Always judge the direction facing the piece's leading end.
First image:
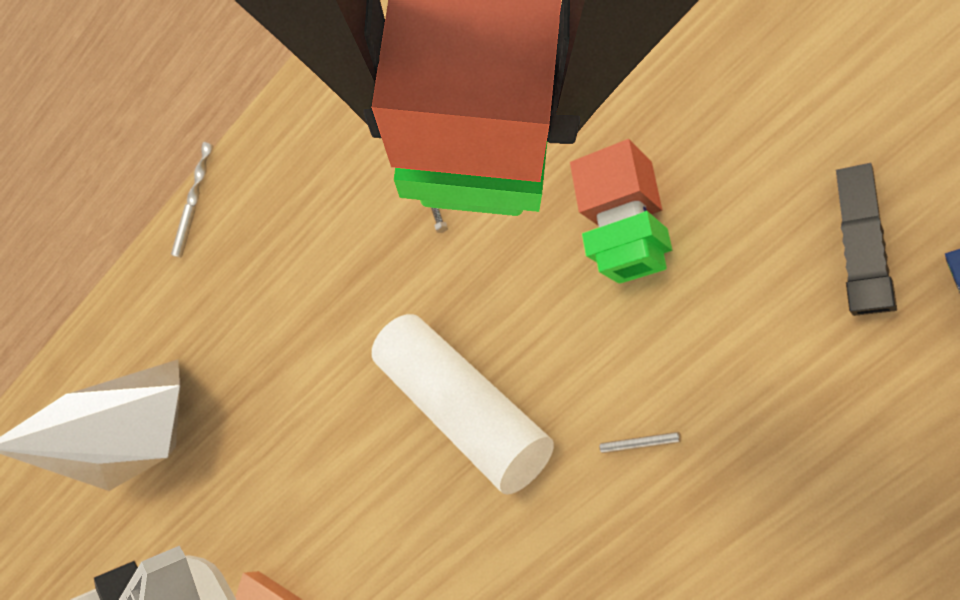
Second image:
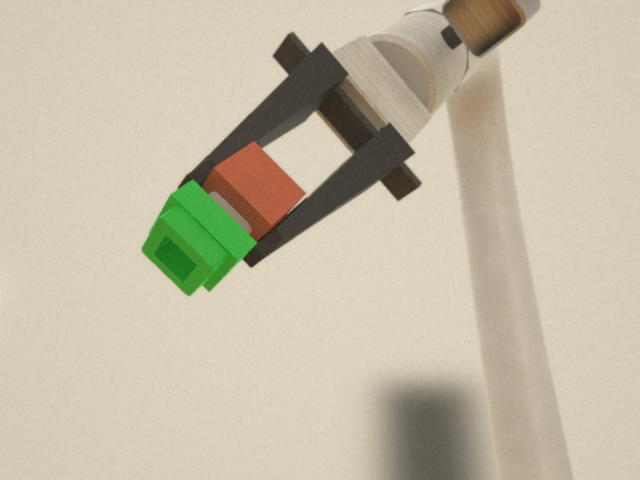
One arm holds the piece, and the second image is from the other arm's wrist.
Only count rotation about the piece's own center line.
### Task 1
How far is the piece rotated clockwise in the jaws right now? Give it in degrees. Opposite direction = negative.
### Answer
-4

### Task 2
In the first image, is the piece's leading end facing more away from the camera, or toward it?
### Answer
away

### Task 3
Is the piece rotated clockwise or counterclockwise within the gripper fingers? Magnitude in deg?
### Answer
4° counterclockwise

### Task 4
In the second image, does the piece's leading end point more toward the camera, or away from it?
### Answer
toward
